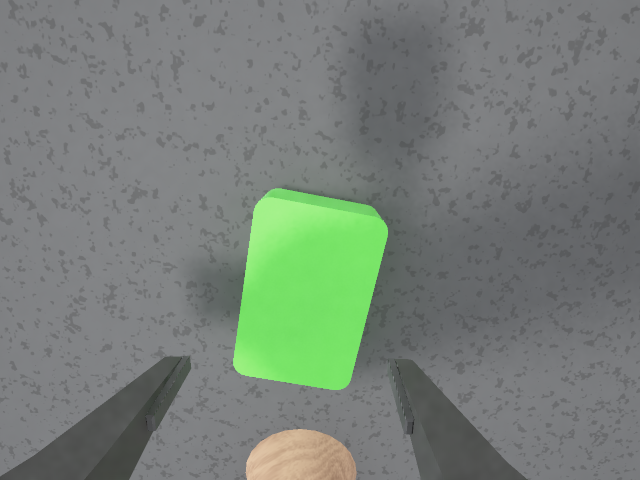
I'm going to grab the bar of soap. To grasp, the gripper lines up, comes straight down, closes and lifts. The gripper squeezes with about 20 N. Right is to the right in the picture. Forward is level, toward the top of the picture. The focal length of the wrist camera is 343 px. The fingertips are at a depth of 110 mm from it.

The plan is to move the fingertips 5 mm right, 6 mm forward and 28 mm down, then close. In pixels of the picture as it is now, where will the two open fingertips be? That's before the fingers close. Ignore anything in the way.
(227, 303) and (386, 305)

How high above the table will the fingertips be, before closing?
27 mm

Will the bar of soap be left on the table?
Yes
